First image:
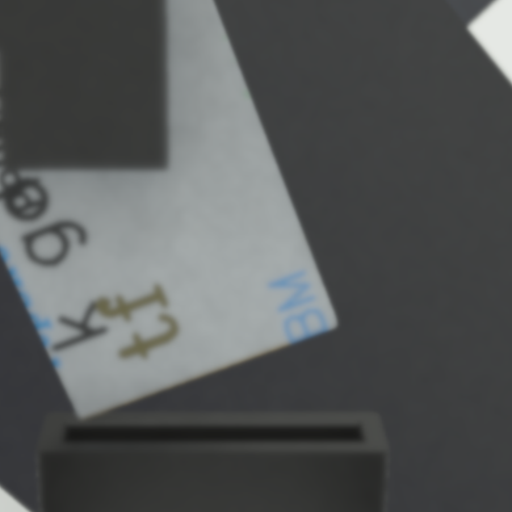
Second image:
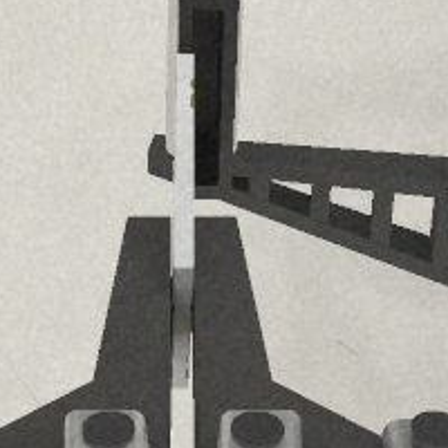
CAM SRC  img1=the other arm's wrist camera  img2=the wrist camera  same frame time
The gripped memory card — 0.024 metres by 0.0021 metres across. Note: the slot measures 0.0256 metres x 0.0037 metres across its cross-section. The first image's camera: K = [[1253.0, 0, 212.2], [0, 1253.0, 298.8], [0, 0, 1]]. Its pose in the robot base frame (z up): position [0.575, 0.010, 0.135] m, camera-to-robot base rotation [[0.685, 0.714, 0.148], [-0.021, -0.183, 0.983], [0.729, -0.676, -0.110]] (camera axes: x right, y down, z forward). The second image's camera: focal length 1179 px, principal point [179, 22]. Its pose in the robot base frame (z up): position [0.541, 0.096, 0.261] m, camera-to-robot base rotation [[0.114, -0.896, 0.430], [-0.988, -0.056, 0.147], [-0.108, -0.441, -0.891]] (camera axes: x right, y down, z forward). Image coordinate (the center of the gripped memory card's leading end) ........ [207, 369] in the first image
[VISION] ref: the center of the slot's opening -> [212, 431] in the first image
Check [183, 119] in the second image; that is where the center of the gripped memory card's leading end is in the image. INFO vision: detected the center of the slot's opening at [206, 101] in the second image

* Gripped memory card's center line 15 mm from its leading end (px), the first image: [141, 216]
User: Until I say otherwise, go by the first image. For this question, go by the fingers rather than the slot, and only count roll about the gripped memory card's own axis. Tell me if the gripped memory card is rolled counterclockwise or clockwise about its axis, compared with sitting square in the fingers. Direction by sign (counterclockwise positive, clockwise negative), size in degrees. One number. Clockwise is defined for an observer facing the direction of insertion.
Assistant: -1.2
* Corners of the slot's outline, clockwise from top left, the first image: [67, 422], [358, 422], [363, 440], [62, 440]
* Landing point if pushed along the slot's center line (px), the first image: [207, 416]
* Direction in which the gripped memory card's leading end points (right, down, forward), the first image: [0.37, 0.88, 0.31]
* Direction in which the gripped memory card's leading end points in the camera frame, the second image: [0.01, -0.68, 0.74]
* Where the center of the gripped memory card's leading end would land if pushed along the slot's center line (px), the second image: [183, 104]
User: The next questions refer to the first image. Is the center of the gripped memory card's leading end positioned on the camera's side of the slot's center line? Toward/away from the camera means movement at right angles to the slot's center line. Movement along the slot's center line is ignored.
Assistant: No
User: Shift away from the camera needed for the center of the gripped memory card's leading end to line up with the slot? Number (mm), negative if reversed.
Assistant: -3.1
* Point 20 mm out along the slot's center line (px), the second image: [209, 173]
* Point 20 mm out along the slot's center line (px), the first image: [212, 208]
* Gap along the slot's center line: 4.5 mm
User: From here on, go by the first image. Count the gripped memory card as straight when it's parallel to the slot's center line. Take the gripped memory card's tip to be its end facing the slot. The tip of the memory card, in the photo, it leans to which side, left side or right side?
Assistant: right
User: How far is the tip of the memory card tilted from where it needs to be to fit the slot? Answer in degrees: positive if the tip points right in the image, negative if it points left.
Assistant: +21.6°
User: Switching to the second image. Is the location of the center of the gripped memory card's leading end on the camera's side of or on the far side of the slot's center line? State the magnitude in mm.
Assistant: Far side, 0.3 mm
